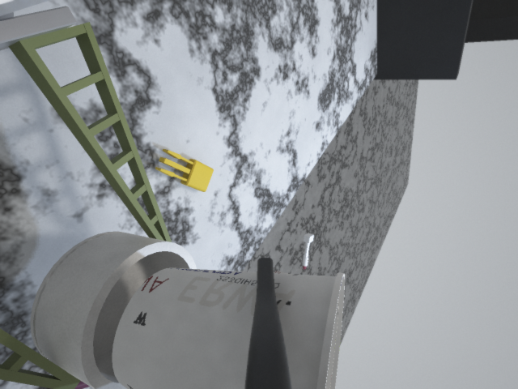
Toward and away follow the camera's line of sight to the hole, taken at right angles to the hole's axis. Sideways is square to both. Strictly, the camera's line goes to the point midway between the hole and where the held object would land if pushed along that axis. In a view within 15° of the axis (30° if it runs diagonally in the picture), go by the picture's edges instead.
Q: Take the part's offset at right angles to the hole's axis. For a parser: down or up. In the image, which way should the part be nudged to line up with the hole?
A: up
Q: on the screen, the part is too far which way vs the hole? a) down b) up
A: a
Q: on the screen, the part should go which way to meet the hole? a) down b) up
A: b
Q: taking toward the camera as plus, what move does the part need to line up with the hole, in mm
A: -3.2 mm
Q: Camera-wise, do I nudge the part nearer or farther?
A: farther
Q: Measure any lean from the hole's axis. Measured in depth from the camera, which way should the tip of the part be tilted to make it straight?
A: Away from the camera
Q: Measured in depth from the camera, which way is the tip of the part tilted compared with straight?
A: Toward the camera
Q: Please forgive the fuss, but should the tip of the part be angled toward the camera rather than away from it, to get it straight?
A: No
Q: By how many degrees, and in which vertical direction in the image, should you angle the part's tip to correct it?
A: 2.9° up
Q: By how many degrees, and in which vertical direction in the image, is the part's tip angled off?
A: 2.9° down
